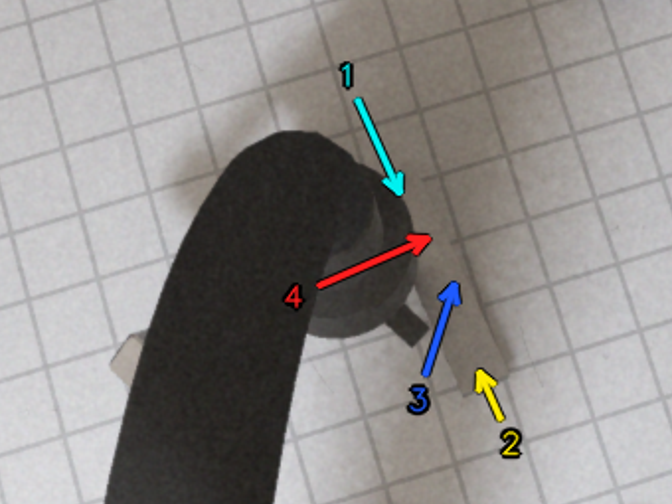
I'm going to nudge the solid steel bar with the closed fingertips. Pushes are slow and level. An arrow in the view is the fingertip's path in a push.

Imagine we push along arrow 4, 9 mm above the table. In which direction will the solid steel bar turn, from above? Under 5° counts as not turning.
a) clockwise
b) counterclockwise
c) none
a
